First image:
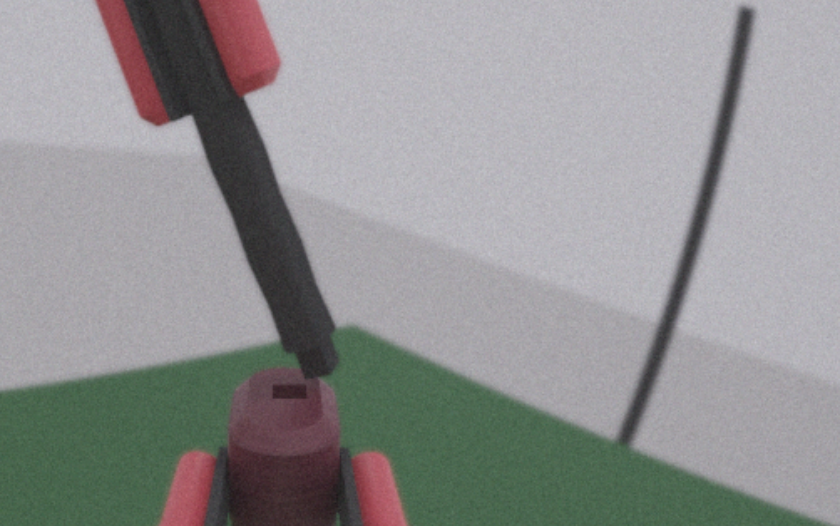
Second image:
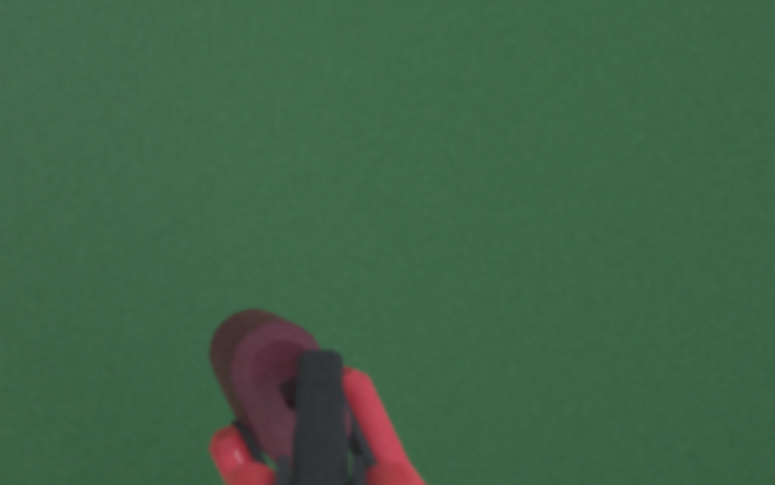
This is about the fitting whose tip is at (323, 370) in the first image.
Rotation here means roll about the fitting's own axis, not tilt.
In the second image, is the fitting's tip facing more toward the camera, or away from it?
Away

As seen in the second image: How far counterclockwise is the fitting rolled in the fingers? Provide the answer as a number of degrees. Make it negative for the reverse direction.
0
